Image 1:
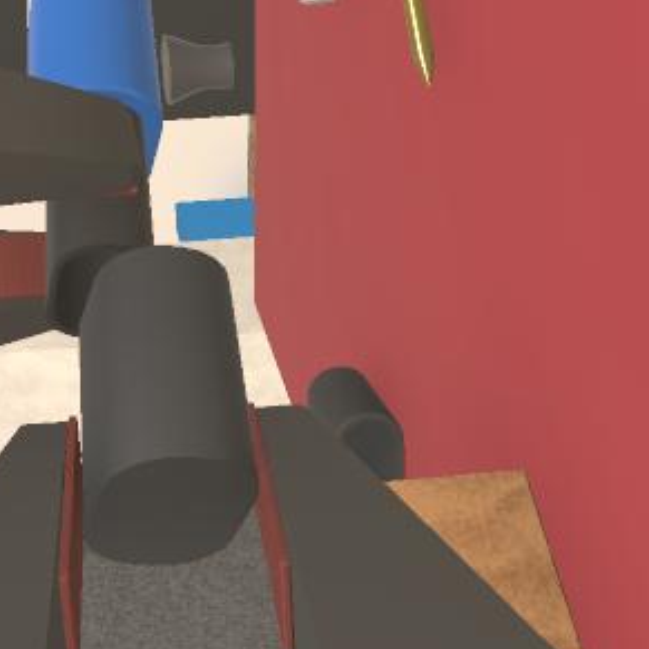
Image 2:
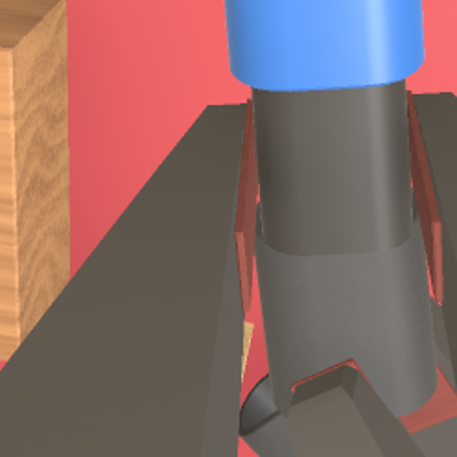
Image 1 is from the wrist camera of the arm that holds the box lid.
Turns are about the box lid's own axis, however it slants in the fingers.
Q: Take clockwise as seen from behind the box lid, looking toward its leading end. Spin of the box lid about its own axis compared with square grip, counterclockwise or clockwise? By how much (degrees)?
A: Clockwise, 16°
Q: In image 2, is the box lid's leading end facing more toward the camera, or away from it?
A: Toward
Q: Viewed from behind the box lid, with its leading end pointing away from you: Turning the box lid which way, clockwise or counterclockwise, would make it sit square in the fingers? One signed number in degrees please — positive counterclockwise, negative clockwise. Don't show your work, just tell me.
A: 16
